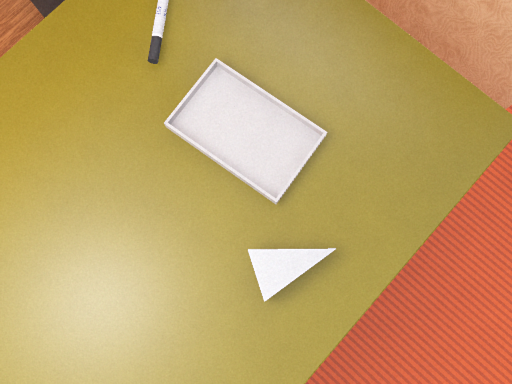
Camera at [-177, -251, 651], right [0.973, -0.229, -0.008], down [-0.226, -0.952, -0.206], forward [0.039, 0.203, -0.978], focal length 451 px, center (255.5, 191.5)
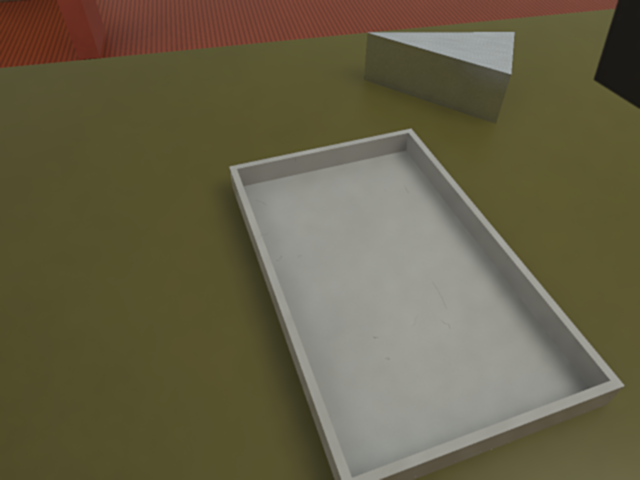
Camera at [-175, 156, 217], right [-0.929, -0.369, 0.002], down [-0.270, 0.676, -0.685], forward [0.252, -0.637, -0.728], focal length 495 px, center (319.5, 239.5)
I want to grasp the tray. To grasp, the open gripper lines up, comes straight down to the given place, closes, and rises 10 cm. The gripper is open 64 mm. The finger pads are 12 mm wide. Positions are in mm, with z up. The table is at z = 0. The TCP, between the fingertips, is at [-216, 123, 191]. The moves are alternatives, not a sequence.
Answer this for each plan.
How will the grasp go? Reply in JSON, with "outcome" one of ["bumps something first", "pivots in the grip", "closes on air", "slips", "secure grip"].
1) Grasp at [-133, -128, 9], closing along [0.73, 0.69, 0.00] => {"outcome": "secure grip"}
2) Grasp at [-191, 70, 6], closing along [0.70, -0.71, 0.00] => {"outcome": "secure grip"}
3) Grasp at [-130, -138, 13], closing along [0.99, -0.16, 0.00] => {"outcome": "slips"}
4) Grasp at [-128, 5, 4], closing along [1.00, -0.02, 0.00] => {"outcome": "bumps something first"}
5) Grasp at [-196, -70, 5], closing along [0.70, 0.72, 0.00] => {"outcome": "secure grip"}
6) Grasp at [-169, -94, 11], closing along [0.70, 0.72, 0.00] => {"outcome": "secure grip"}
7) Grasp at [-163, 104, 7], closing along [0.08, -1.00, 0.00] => {"outcome": "secure grip"}
